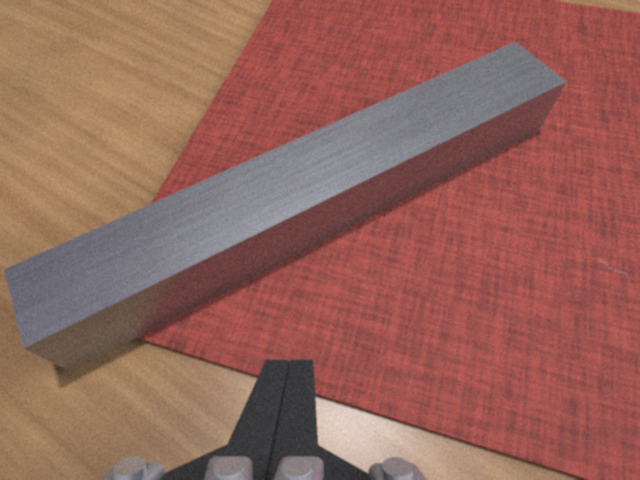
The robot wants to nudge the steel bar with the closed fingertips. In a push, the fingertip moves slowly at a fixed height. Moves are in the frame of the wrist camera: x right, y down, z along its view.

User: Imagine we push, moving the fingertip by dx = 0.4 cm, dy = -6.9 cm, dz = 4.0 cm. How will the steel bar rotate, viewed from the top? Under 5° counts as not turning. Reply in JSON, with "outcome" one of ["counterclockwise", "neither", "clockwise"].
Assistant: {"outcome": "clockwise"}
